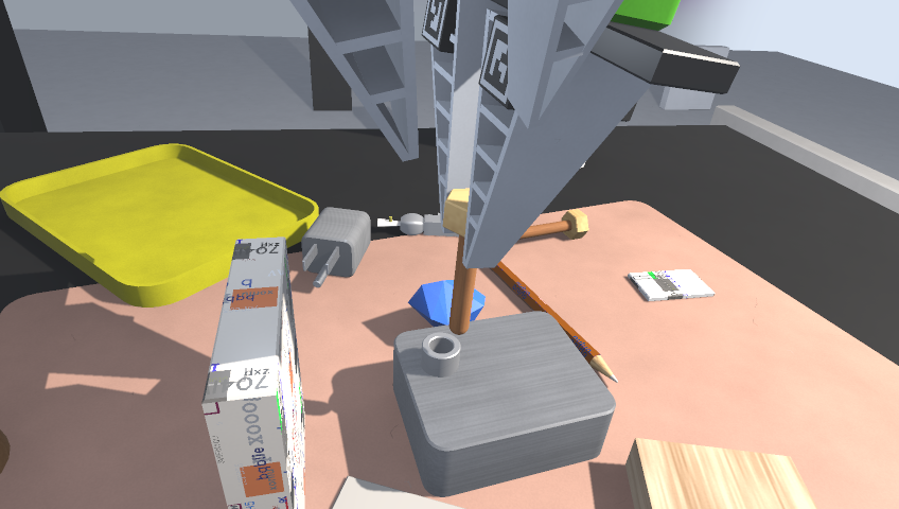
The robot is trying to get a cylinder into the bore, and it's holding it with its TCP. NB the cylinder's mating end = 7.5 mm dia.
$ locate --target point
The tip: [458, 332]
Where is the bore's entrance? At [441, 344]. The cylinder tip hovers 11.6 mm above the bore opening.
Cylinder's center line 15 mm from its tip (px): [462, 299]
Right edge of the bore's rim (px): [453, 345]
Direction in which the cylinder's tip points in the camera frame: [-0.10, 0.86, 0.50]
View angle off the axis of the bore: 48.4°
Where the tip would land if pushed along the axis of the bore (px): [455, 355]
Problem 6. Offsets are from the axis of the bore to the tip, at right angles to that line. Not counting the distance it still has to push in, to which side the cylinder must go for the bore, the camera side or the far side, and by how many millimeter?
To the far side, 5.6 mm.
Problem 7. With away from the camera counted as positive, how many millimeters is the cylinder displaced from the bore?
-5.6 mm
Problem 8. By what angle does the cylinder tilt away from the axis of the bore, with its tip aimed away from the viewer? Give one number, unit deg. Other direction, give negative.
-1.7
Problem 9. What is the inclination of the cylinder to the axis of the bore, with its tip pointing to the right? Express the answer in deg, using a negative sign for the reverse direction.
-1.3
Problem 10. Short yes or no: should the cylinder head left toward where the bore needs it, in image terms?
Yes
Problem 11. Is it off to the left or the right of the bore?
right
